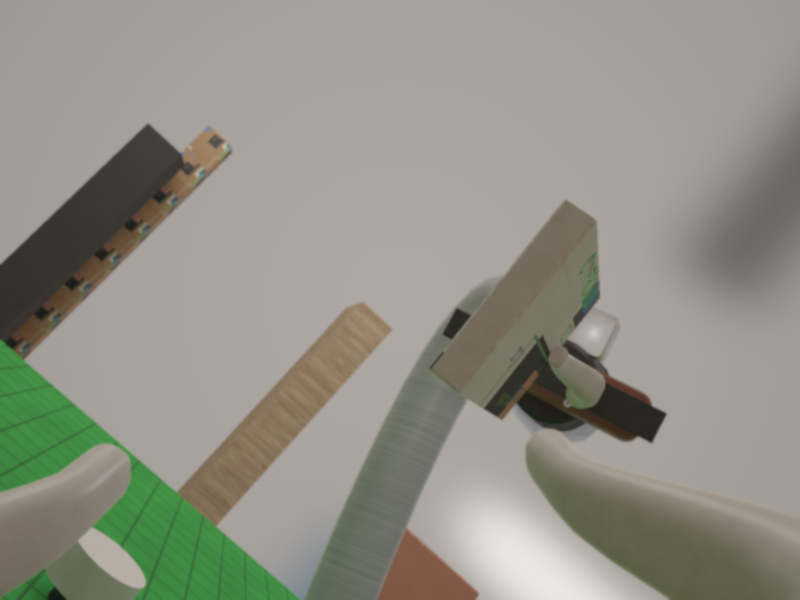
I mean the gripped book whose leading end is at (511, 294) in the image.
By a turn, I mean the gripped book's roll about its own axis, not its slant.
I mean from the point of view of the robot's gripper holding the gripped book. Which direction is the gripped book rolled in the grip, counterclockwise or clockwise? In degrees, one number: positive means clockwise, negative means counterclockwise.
-11
